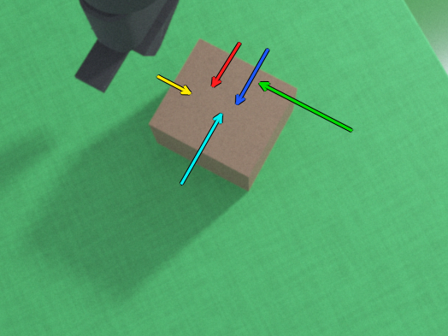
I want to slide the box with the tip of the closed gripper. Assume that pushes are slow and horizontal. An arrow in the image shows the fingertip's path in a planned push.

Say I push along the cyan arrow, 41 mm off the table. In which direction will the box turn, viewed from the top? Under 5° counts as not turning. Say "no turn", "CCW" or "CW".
no turn
